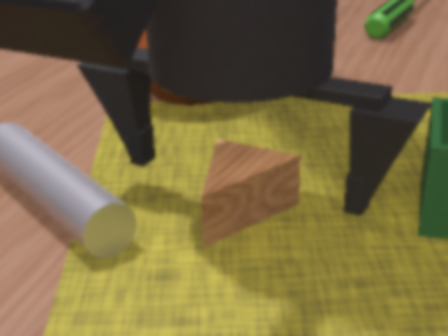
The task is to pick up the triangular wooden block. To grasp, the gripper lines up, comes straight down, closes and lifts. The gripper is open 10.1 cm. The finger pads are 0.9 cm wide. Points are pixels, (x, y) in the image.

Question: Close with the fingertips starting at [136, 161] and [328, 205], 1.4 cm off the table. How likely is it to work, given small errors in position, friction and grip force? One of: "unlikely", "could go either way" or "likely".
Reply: likely
